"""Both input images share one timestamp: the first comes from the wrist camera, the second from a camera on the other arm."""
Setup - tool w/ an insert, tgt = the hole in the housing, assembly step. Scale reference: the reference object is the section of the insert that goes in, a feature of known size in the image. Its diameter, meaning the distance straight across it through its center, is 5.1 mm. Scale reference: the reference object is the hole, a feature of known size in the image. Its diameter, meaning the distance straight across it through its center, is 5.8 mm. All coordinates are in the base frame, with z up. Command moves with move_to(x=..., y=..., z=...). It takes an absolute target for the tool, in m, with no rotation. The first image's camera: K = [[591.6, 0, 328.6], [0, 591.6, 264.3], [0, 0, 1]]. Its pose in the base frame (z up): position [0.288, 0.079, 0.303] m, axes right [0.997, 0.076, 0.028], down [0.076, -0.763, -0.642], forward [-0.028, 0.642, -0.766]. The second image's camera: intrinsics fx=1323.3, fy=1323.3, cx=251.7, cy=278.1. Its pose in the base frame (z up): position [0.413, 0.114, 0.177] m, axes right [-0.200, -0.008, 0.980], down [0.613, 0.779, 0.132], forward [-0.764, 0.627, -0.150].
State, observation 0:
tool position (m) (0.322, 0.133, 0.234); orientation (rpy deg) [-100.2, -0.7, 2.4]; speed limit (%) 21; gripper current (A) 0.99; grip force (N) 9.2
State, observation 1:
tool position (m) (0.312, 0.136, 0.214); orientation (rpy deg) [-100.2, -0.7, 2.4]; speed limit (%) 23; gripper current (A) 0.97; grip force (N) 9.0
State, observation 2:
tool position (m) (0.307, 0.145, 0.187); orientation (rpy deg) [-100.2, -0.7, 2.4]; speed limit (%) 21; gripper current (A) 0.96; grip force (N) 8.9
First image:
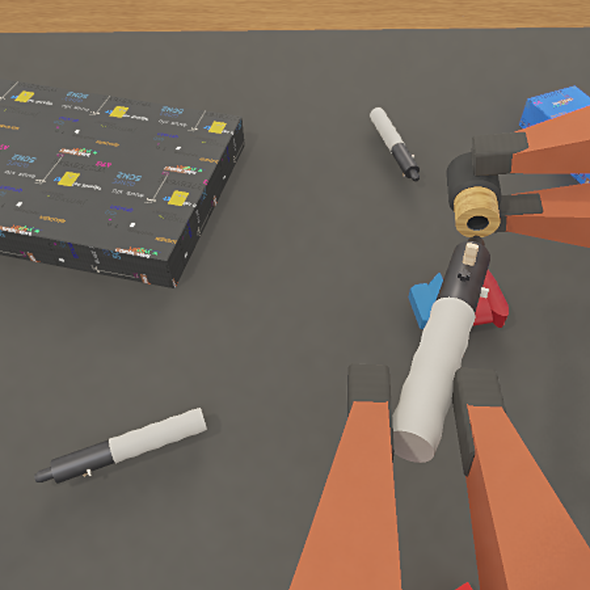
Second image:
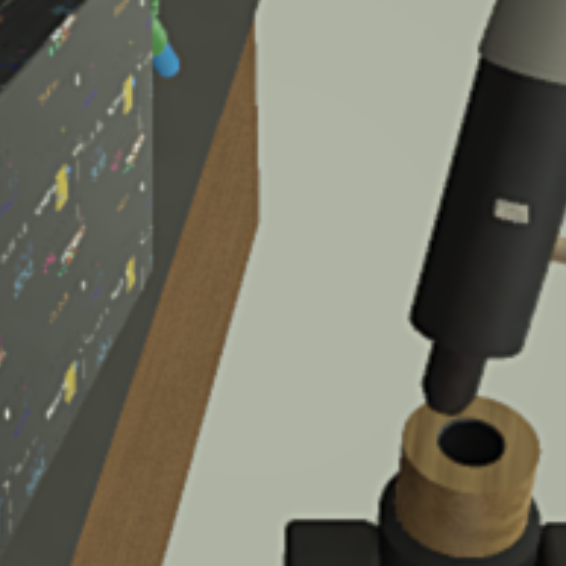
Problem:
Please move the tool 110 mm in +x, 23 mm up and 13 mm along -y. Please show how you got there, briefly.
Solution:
Now at (0.307, 0.145, 0.187)
Move by (0.110, -0.013, 0.023)
x: 0.307 + 0.110 = 0.417
y: 0.145 - 0.013 = 0.132
z: 0.187 + 0.023 = 0.210
Final answer: move_to(x=0.417, y=0.132, z=0.210)
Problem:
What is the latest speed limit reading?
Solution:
21%
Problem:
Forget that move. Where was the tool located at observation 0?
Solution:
(0.322, 0.133, 0.234)
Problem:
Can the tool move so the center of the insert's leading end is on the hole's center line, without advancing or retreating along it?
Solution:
move_to(x=0.307, y=0.145, z=0.190)
